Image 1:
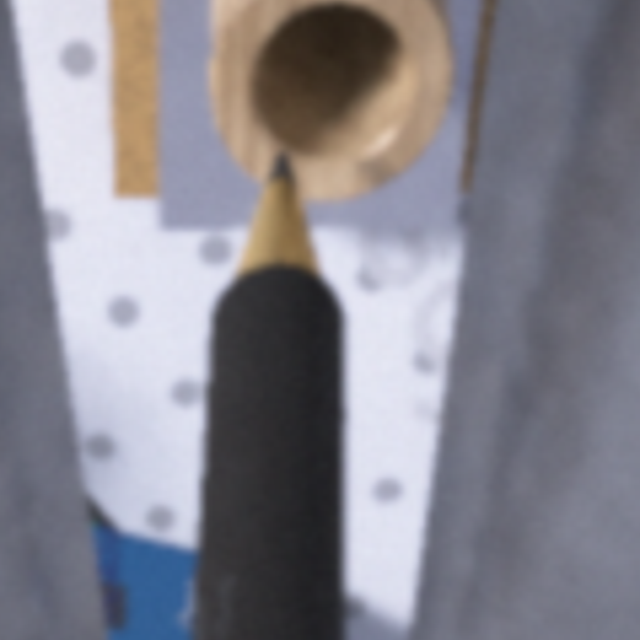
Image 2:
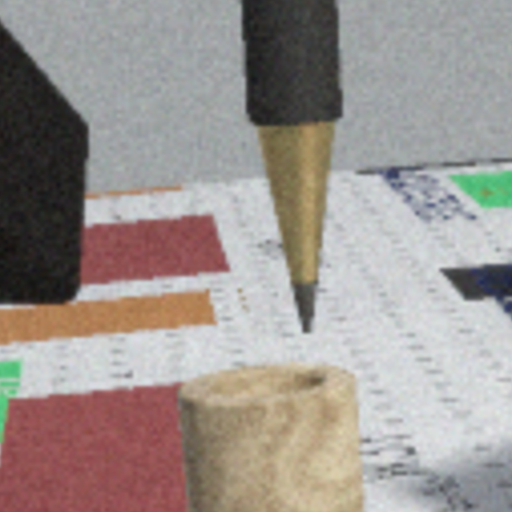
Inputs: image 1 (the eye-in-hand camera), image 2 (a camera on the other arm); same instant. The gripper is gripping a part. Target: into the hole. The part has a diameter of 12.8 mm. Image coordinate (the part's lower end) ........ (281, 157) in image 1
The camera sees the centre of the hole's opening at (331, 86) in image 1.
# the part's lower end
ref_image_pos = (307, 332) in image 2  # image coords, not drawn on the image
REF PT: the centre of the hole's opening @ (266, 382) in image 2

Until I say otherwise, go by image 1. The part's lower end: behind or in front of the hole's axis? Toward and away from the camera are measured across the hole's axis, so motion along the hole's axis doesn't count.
Behind
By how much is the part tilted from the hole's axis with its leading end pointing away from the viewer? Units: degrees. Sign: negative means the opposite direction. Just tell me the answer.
0
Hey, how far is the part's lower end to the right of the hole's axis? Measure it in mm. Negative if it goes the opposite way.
-5.1
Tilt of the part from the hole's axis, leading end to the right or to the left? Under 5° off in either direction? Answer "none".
none
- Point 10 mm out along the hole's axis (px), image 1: (333, 140)
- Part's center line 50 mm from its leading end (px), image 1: (273, 469)
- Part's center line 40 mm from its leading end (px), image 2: (290, 35)
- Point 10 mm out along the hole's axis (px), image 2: (260, 309)
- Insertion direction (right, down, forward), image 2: [0.05, 0.96, 0.26]
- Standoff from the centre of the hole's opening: 6.2 mm
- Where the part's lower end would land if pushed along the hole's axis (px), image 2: (310, 377)
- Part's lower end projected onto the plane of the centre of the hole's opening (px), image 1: (281, 124)
